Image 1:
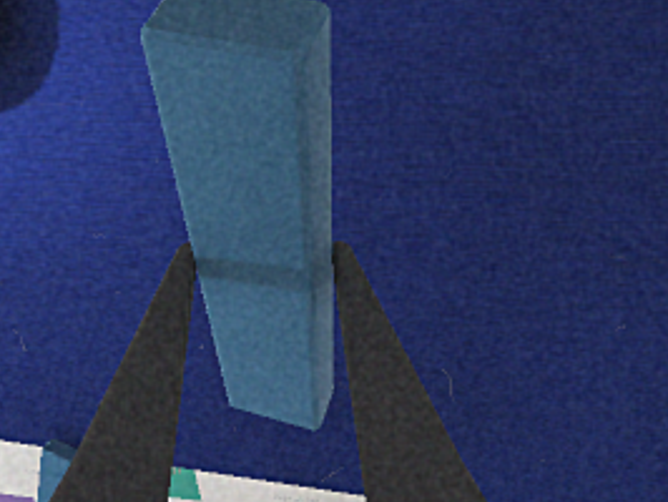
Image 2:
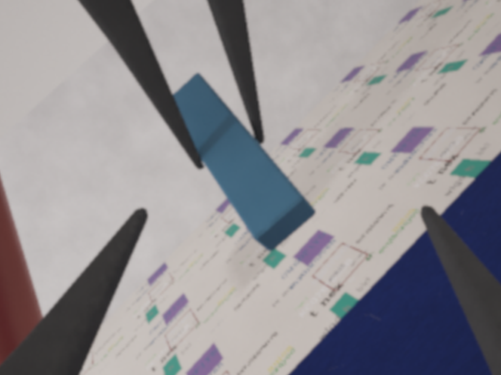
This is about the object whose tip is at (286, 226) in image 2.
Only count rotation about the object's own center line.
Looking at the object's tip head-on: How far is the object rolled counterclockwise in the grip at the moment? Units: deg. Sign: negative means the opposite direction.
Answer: 20
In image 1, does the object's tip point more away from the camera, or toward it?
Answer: away
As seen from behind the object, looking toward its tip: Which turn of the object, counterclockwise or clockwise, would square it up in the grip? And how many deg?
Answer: 20° counterclockwise
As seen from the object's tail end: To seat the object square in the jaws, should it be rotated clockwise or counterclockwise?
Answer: counterclockwise
